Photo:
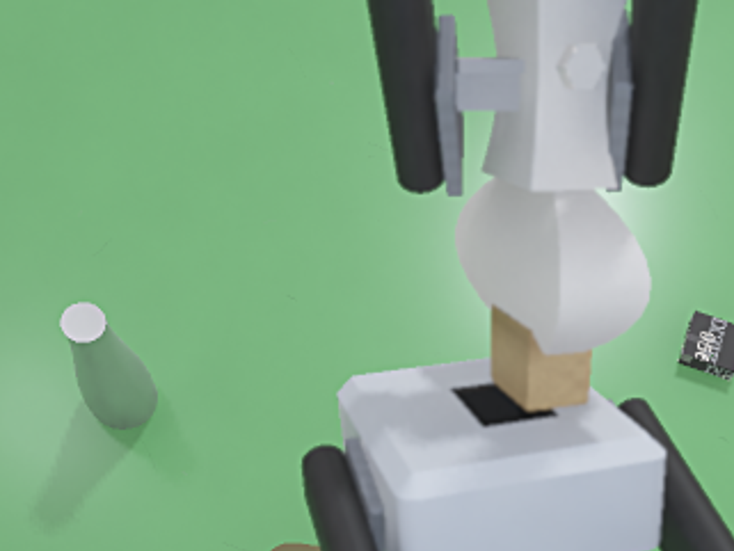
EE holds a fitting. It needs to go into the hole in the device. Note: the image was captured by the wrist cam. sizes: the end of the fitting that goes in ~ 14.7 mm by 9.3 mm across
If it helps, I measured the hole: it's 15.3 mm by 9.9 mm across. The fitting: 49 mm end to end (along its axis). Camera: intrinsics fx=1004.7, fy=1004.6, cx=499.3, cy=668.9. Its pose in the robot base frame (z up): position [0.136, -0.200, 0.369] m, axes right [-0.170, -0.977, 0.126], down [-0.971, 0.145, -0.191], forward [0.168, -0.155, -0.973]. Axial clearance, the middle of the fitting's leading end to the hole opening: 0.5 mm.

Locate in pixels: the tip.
(537, 392)

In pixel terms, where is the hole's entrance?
(502, 401)

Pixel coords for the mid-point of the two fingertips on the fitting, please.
(533, 159)

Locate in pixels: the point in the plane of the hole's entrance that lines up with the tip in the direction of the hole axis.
(537, 395)

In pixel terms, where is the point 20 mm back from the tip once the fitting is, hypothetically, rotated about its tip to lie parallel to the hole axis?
(536, 246)

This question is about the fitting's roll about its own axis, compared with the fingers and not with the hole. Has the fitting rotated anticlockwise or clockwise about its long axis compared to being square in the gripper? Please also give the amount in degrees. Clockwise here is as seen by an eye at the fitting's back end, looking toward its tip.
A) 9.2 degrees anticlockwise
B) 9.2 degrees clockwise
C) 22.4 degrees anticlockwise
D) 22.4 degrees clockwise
C

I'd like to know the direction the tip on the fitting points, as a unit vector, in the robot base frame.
[-0.72, 0.05, -0.70]

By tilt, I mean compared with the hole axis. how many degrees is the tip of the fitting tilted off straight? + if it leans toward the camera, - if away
+2.0°

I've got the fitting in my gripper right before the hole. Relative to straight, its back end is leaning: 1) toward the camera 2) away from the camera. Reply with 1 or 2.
2

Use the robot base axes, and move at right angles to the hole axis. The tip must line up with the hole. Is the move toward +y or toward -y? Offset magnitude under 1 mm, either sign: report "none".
+y

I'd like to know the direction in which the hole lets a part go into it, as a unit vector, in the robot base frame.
[-0.70, 0.00, -0.71]

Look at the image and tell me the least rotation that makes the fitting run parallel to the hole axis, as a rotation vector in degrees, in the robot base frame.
[-2, -1, 2]

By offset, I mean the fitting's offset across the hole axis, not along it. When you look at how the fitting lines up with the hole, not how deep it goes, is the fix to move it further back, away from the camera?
No

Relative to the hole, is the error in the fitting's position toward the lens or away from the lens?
Away from the lens

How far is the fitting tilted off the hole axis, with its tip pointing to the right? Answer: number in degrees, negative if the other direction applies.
-2.8

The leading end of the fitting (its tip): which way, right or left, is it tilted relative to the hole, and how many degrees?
Left, 2.8°

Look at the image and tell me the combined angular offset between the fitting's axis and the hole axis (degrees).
3.4
